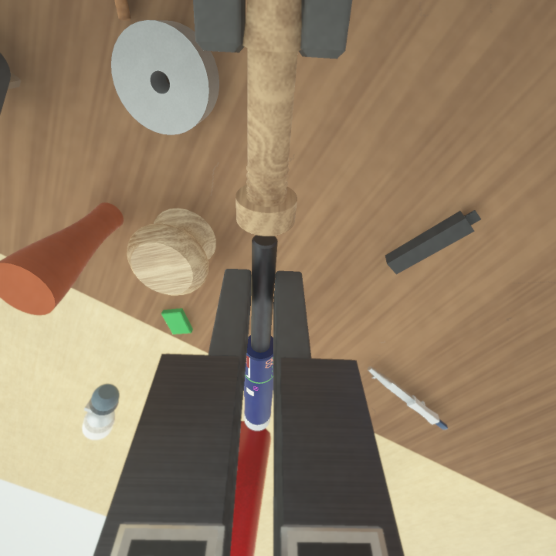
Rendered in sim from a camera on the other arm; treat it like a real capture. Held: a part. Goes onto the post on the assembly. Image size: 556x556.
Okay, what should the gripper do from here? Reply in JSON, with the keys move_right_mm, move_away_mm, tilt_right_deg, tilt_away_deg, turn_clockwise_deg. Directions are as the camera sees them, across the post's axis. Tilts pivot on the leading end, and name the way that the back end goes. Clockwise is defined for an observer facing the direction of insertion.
{"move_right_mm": 0.0, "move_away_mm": 0.1, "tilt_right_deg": 0, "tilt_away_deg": 0, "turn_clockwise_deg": 0}
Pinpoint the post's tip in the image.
[264, 239]
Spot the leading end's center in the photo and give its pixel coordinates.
[265, 219]
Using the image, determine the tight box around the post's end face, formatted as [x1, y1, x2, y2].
[254, 232, 275, 245]
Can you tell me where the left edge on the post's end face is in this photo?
[254, 238]
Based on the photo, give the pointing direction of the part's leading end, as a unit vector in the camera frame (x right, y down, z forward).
[-0.05, 0.74, 0.67]
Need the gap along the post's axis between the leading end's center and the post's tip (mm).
7.6
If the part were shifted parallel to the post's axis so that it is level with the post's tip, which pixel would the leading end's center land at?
[264, 239]
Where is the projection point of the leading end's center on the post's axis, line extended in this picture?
[265, 219]
